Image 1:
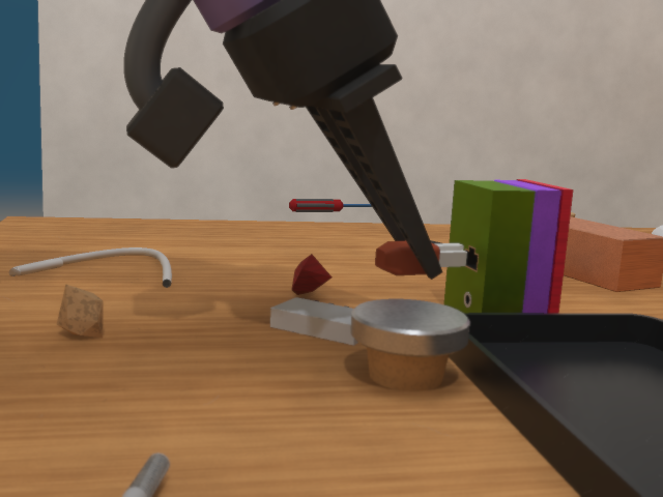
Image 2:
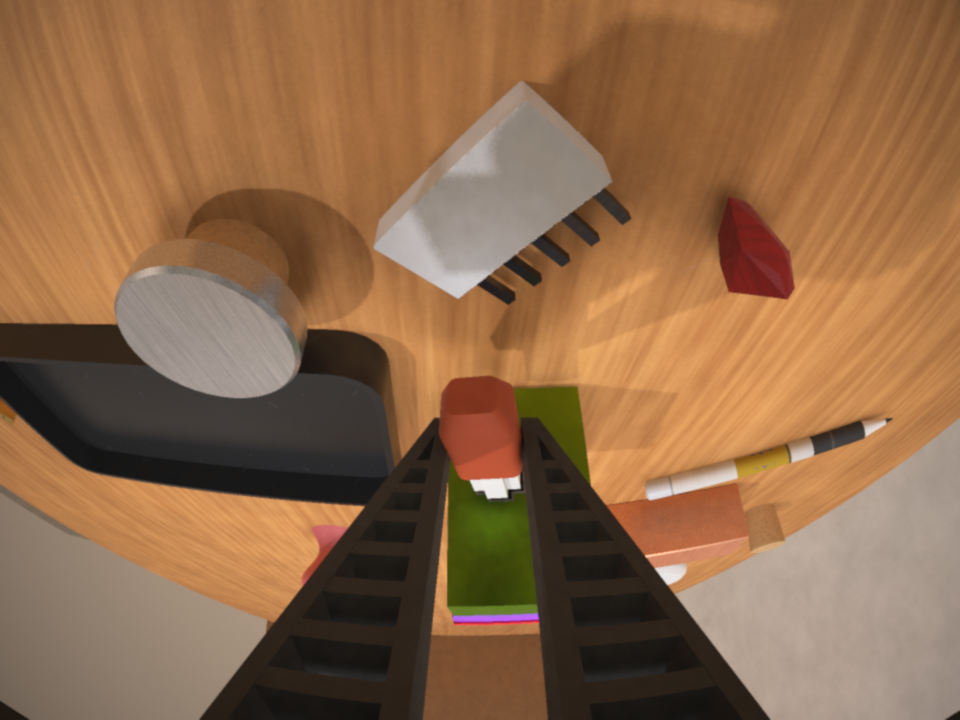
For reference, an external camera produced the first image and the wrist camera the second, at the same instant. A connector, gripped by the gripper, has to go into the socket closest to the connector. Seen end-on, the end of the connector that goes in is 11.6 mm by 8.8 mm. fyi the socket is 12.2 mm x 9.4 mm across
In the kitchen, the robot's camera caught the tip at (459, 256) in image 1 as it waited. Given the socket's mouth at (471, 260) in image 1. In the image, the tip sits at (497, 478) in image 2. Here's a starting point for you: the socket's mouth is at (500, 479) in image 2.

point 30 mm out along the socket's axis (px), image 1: (410, 260)
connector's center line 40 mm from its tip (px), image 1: (381, 258)
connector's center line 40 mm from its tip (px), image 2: (472, 397)
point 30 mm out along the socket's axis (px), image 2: (501, 426)
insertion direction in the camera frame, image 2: [0.02, 0.59, 0.80]
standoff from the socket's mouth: 6 mm
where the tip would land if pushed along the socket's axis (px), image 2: (497, 487)
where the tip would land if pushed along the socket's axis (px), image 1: (472, 255)
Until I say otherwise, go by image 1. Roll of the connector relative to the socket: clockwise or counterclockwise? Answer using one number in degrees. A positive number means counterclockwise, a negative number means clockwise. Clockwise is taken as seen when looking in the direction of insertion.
-1
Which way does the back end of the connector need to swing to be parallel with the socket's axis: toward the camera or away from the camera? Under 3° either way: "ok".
away
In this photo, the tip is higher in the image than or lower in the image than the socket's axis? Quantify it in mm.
higher, 2 mm
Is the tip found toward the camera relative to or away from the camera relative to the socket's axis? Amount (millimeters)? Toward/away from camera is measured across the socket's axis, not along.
toward, 1 mm
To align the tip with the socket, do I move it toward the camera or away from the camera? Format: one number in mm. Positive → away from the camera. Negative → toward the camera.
+1
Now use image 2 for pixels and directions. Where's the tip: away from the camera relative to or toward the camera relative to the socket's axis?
toward
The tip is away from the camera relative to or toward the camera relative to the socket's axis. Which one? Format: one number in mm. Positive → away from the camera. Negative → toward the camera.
-2
